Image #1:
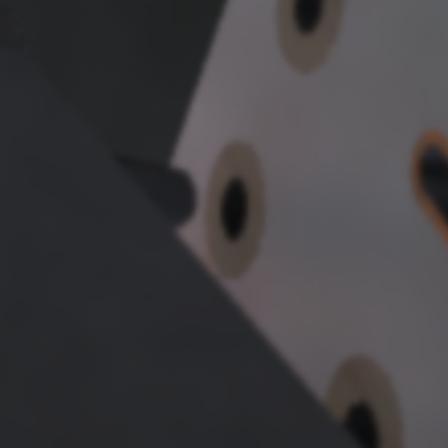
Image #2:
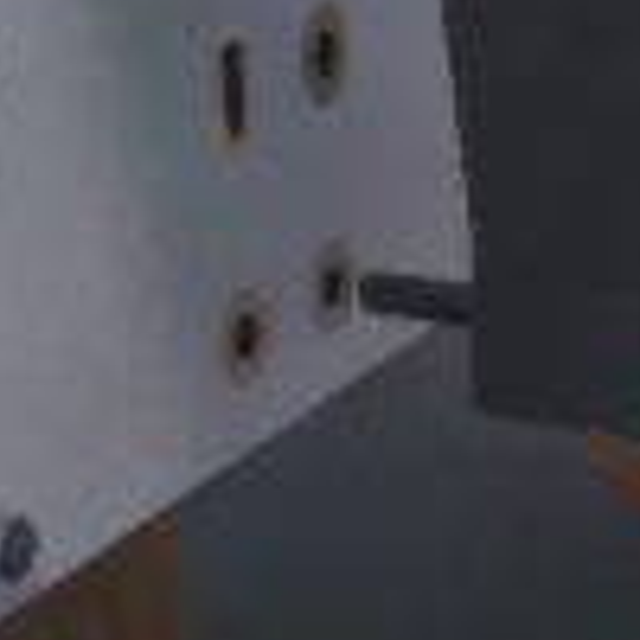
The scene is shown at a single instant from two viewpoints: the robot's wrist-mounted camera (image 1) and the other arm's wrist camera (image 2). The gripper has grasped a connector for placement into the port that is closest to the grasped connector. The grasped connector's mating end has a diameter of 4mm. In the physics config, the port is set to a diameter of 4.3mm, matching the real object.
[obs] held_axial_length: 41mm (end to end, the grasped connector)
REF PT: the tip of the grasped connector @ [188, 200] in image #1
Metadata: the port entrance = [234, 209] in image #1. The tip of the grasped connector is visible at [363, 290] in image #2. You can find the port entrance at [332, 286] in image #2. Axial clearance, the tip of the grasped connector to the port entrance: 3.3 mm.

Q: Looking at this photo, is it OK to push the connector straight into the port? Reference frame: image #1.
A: Yes. It's lined up and straight, so slide it straight in.

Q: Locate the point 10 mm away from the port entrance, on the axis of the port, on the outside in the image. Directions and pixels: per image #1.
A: [95, 181]

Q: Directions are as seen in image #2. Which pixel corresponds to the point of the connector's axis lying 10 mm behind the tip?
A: [460, 304]

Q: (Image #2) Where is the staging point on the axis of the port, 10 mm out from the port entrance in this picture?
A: [428, 299]

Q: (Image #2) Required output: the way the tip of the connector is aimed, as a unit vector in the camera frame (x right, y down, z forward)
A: [-0.89, -0.20, 0.42]

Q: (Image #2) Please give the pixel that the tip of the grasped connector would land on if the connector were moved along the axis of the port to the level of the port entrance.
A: [332, 286]

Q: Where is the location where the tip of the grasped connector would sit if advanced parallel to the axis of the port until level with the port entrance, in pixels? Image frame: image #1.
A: [234, 209]

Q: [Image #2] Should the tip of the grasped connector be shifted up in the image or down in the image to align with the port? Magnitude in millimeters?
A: 0.0 mm
